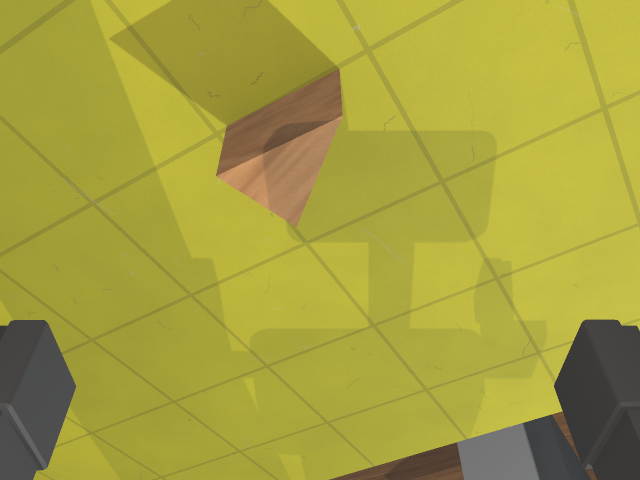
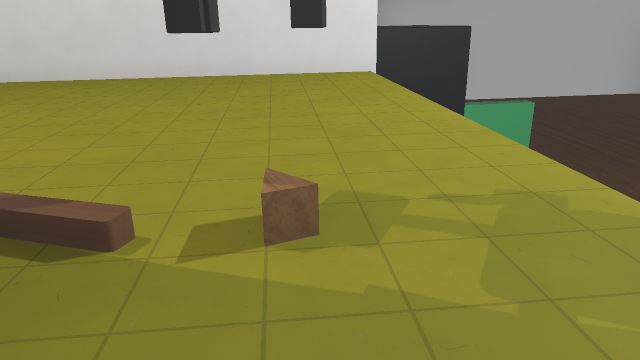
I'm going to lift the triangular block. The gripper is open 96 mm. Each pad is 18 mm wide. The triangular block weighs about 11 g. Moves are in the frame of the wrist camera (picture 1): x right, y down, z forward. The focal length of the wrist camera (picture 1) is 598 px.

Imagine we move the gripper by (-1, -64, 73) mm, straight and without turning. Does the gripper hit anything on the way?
No.

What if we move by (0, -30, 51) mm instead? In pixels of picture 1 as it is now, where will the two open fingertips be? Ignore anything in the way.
(143, 211) and (489, 211)

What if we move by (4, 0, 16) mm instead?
(114, 340) and (553, 339)

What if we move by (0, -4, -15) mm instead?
(24, 345) and (601, 344)

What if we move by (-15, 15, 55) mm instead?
(93, 368) and (432, 368)
